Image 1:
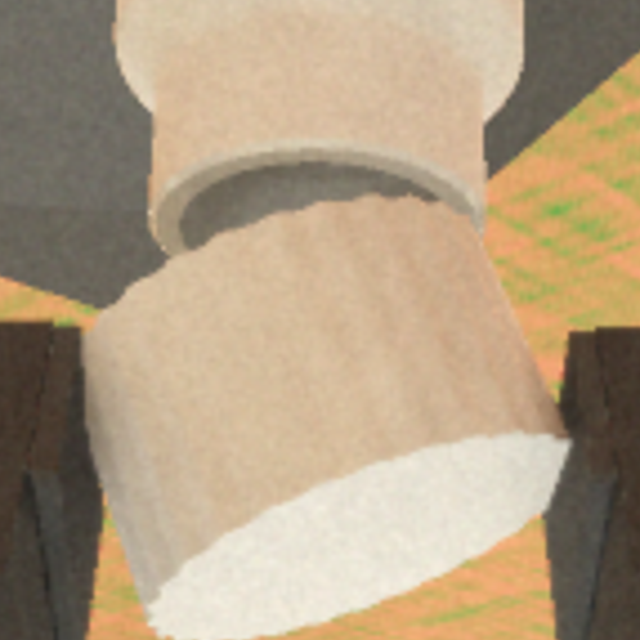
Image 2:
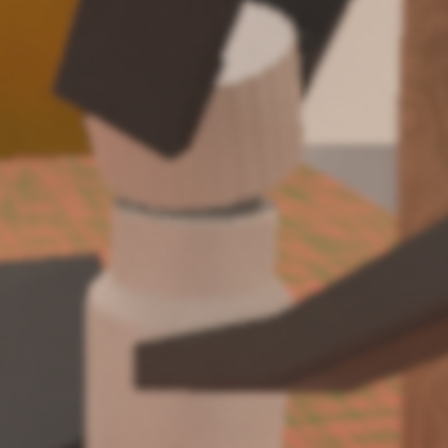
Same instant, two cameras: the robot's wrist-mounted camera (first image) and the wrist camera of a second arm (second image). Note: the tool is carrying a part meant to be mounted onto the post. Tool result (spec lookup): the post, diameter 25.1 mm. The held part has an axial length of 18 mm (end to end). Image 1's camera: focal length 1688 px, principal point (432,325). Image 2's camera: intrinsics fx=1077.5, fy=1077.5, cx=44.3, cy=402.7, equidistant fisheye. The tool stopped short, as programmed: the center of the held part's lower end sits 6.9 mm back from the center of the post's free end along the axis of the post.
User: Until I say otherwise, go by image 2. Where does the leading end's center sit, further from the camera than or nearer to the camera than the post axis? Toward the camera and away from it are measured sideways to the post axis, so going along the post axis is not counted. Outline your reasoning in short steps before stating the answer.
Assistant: Image 2: leading end at (201,151), post at (194,200)
Image 1: leading end at (279,319), post at (318,232)
Let g be the gap along the axis, d the offset away from image 2's camera, and s the offset to the right in image 2
s ≈ 0.7 mm
In image 2 it looks 7.4 mm out along the axis: 0.97 g + 0.25 d = 7.4
In image 1 it looks -2.7 mm across the axis (right is positive): -0.89 d - 0.45 s = -2.7
Solving: g = 6.9 mm, d = 2.7 mm
Answer: Further
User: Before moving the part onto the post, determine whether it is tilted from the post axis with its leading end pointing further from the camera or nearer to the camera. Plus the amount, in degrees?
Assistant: Further, 19°
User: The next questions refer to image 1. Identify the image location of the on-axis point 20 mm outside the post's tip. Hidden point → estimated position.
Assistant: (314,486)
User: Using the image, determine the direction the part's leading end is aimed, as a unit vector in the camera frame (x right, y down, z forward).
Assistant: [-0.37, -0.85, 0.38]
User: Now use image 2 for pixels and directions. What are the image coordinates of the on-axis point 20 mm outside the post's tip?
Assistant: (198,68)
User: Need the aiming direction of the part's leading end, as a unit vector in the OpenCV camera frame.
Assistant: [0.21, 0.72, 0.66]
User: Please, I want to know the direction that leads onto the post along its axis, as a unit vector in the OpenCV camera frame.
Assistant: [0.01, 0.90, 0.43]
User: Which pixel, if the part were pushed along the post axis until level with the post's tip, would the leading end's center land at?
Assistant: (199,195)
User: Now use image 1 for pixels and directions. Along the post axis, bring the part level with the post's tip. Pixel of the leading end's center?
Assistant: (281,235)
